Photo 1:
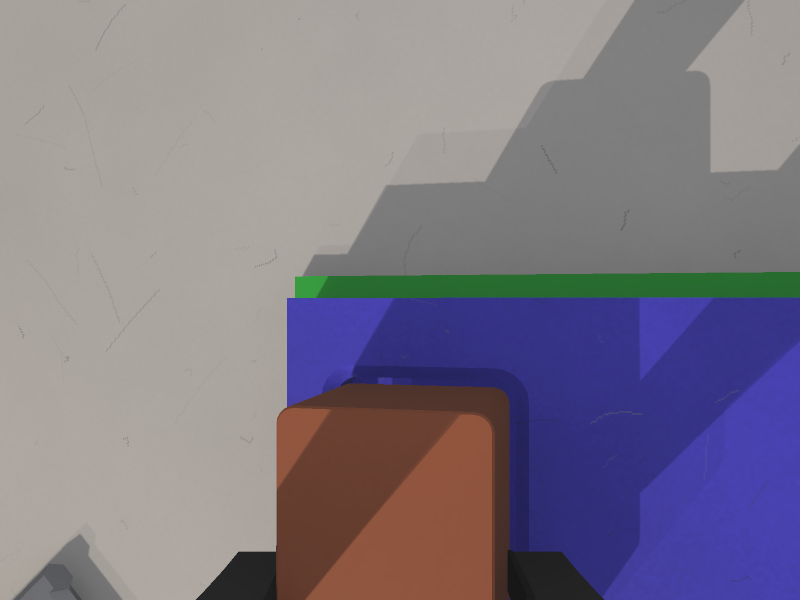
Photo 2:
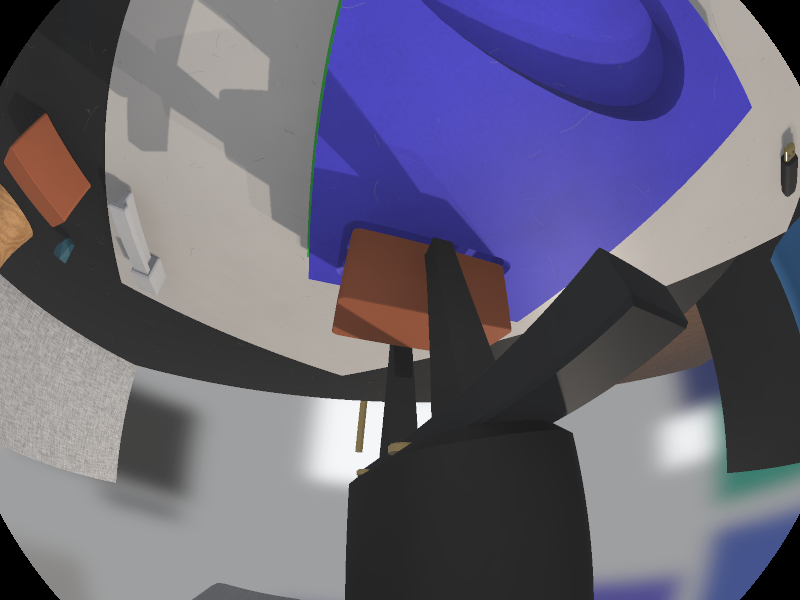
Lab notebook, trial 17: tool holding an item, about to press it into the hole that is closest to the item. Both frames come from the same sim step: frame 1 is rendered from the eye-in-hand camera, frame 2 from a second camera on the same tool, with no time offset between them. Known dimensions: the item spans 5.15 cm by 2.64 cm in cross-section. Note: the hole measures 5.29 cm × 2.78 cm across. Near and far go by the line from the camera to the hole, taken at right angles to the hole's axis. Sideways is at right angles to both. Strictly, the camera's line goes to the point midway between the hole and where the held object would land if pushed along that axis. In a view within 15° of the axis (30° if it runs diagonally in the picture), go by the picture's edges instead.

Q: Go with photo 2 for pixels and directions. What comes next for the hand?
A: It's lined up and straight, so push it straight in.
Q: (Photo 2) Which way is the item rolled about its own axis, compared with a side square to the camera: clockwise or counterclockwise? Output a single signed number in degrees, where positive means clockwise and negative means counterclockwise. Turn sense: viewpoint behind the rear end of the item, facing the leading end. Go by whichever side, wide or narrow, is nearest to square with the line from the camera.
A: +19
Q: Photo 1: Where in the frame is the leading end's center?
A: (421, 556)
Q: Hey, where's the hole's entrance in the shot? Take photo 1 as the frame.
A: (421, 555)
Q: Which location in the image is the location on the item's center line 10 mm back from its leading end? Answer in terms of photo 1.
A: (406, 582)
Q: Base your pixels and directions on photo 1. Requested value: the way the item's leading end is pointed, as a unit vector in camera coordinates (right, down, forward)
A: [0.23, 0.00, 0.97]
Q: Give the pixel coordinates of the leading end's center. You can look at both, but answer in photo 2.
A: (421, 269)
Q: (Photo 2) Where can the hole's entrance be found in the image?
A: (421, 269)
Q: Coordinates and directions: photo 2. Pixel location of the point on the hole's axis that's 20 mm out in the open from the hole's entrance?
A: (419, 321)
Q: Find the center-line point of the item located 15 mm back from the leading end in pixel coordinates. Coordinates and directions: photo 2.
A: (420, 307)
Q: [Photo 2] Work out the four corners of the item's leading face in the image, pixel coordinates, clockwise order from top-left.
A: (353, 226), (505, 265), (469, 301), (343, 274)
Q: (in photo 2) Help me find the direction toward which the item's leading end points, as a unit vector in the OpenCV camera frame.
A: [0.07, -0.86, 0.50]
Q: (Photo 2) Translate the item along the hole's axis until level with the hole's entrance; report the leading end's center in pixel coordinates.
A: (421, 269)
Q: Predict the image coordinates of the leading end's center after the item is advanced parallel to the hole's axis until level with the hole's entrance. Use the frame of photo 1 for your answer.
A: (421, 556)
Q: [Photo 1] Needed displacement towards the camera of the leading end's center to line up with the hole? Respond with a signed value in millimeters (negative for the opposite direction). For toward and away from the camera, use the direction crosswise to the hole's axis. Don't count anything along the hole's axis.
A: +0.1
